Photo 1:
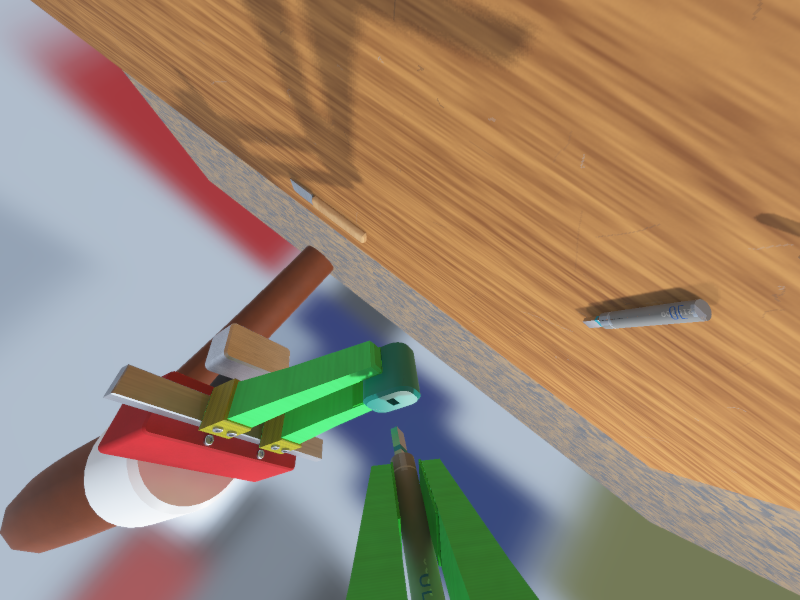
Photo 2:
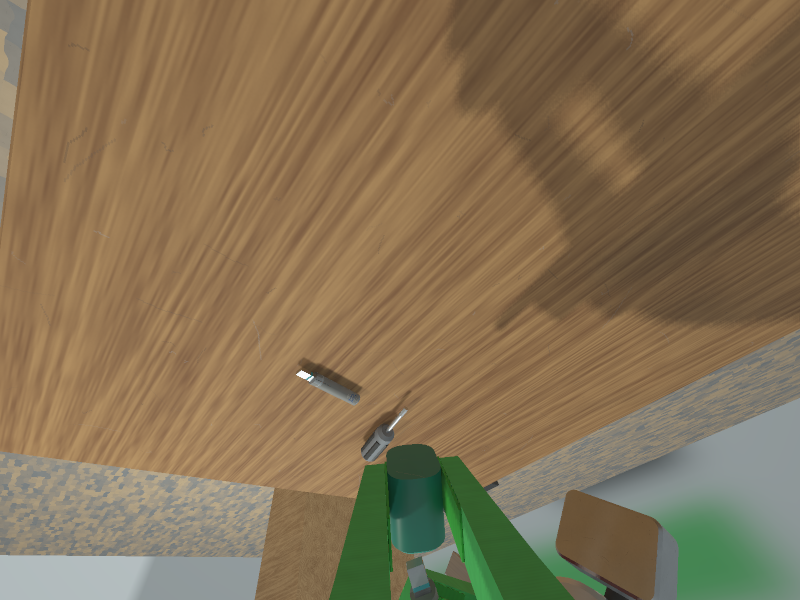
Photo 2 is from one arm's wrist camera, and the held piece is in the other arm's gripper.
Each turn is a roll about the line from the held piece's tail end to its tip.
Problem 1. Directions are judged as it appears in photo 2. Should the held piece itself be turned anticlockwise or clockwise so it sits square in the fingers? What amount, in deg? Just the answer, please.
anticlockwise, 28°
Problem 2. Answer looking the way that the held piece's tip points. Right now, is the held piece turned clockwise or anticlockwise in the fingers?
anticlockwise
